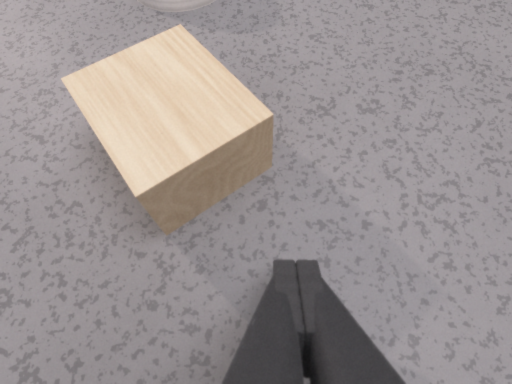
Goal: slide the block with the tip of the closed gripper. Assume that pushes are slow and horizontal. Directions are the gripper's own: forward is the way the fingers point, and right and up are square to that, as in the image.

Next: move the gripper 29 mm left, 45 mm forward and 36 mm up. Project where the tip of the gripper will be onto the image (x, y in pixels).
[223, 148]

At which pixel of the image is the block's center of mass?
[173, 125]

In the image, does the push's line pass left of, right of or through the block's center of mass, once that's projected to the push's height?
Right of it

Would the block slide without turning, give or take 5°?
No.
